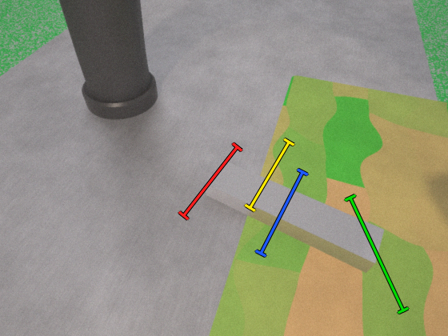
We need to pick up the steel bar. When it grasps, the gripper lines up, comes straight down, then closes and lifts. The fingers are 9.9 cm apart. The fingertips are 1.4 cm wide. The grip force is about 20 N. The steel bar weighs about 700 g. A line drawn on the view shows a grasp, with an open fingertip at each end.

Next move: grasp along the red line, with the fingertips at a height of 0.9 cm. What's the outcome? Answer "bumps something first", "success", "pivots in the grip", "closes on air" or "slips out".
pivots in the grip
